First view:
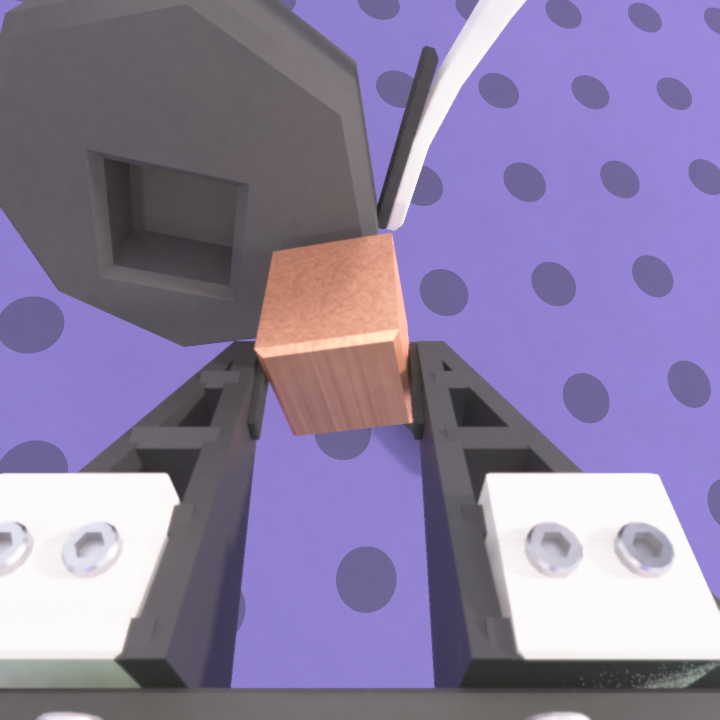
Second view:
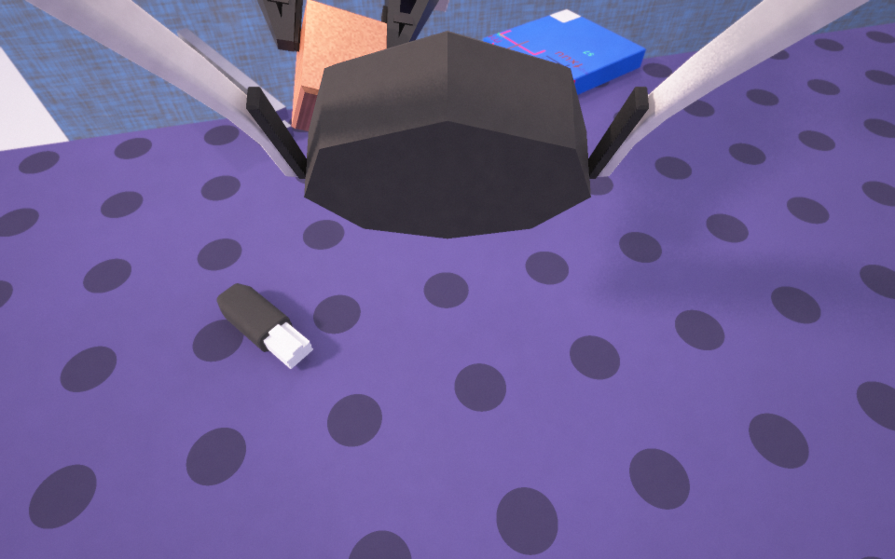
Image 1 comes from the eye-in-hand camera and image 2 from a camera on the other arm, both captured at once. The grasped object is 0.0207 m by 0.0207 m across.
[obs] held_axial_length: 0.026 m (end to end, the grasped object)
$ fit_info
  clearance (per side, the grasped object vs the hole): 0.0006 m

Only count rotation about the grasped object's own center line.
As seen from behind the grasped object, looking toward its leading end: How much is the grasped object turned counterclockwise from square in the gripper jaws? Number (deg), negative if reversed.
+11

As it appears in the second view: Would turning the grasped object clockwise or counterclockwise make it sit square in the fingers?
Counterclockwise

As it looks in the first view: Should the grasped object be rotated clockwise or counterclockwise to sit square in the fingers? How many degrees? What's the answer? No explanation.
11° clockwise

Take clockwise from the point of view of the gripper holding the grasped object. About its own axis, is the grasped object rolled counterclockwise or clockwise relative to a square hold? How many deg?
11° counterclockwise
